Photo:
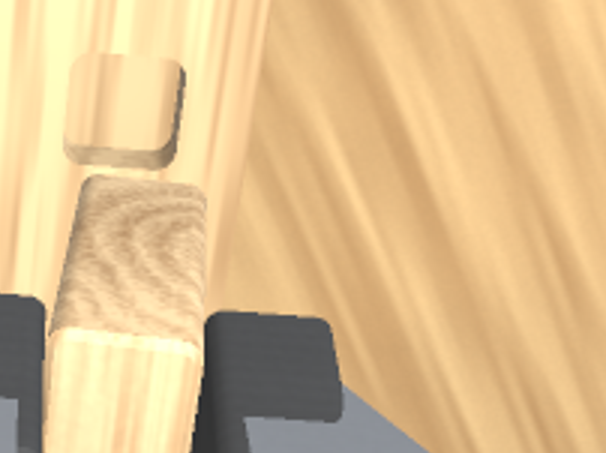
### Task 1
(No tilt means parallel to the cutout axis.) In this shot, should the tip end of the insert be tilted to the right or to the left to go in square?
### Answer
It should be tilted to the left.
